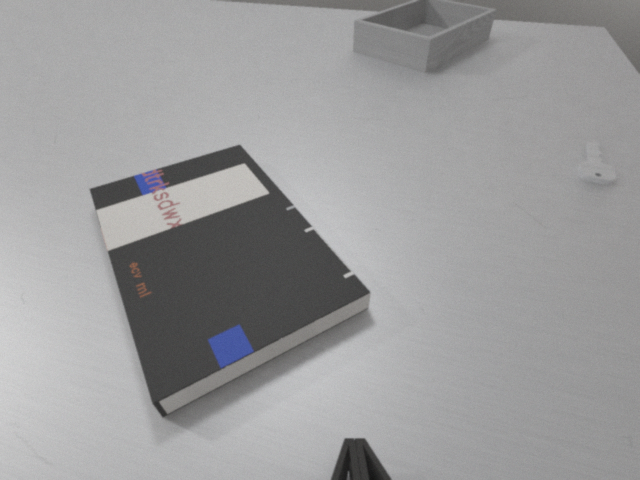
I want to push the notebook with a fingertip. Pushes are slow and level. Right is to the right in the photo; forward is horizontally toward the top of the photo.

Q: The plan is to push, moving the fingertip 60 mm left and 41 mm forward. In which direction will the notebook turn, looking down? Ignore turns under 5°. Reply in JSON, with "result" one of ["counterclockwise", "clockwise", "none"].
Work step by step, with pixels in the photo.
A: The push goes from (354, 450) to (199, 339).
In the photo, it goes mostly left.
The center of mass is at (212, 241).
The push's line passes below the center of mass.
Pushing left, below the center of mass, turns it clockwise.
Answer: {"result": "clockwise"}
